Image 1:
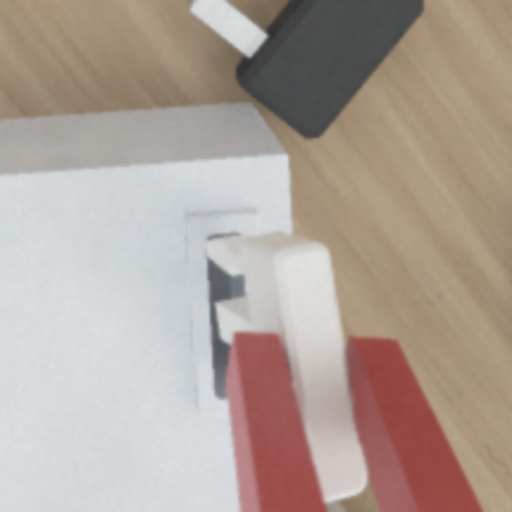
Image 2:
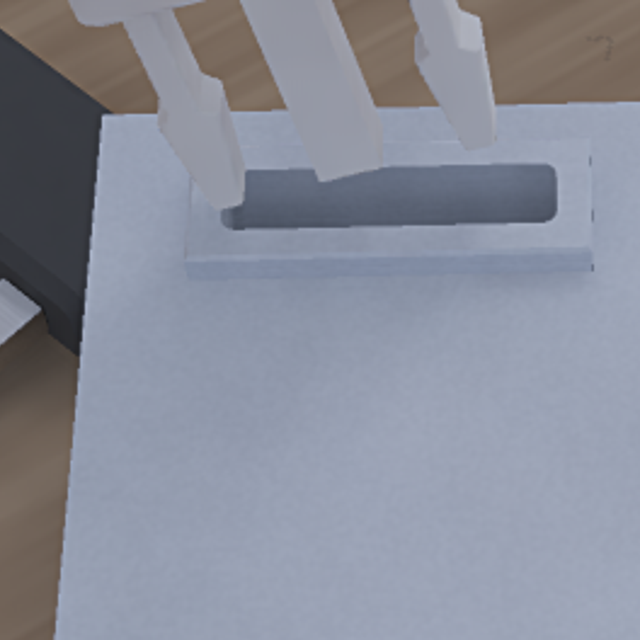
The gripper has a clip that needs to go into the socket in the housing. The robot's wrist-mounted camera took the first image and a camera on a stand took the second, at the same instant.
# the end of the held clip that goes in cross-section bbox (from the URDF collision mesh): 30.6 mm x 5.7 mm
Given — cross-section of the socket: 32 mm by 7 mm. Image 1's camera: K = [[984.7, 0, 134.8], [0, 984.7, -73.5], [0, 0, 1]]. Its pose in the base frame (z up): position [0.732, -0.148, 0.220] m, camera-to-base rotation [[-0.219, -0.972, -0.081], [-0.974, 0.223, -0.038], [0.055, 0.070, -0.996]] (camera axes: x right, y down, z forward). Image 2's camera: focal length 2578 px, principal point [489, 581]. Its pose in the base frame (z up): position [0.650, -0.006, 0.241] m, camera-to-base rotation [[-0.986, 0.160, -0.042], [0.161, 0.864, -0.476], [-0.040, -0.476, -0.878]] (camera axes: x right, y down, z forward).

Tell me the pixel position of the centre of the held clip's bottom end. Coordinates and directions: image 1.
[232, 316]
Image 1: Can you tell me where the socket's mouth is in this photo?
[228, 316]
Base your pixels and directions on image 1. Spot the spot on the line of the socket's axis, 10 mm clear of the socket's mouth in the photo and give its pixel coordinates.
[236, 342]
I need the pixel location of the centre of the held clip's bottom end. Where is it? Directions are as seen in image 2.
[353, 158]
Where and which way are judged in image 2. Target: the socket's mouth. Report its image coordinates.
[388, 196]
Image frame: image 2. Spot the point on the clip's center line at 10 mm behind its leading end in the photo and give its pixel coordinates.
[318, 76]
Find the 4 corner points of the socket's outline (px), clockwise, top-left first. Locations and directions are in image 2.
[223, 170], [556, 162], [557, 222], [219, 230]
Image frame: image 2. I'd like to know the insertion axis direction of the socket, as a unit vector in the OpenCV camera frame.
[0.04, 0.48, 0.88]
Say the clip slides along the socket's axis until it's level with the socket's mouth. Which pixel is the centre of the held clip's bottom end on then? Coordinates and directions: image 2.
[358, 197]
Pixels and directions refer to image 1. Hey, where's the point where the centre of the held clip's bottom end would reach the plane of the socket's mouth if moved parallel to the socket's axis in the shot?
[227, 301]
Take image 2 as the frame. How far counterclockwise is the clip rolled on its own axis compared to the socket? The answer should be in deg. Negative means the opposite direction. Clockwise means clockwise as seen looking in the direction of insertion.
3
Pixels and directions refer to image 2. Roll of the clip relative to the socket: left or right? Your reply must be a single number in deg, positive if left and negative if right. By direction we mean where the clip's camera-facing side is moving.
-3
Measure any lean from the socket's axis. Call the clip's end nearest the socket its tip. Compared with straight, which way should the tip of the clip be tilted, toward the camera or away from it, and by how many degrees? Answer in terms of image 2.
Away from the camera, 13°
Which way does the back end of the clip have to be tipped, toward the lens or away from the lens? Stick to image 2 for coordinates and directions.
Toward the lens
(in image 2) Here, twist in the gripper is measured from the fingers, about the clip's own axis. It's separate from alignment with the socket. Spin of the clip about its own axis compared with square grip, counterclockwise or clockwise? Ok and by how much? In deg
12 deg counterclockwise
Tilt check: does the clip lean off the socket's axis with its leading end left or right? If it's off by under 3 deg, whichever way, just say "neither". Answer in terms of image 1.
left
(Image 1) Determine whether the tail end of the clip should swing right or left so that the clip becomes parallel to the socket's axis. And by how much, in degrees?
14 deg left
